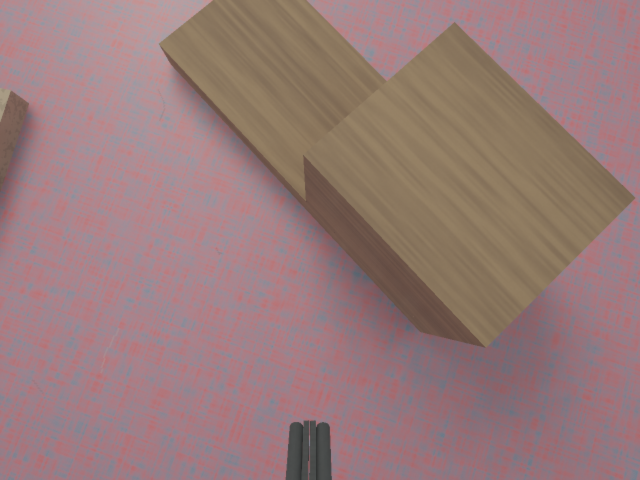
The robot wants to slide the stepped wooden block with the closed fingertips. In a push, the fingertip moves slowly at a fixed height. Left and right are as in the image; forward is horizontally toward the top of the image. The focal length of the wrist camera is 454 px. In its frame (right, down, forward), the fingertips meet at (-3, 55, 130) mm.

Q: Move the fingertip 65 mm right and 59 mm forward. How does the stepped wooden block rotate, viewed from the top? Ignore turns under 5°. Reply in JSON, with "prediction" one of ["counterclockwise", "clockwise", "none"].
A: {"prediction": "counterclockwise"}

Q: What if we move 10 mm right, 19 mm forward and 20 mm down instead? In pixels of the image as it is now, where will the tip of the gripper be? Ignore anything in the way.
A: (340, 356)
